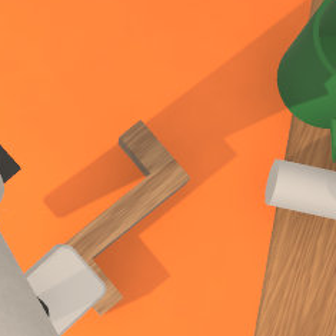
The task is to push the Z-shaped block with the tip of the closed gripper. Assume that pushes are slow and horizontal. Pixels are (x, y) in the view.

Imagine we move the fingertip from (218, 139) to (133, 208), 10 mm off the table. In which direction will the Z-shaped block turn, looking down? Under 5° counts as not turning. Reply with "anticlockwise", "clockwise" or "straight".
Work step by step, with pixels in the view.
In the view, it goes mostly left.
The center of mass is at (120, 217).
The push's line passes through the center of mass.
Pushing left, through the center of mass, slides it with almost no turn.
Answer: straight
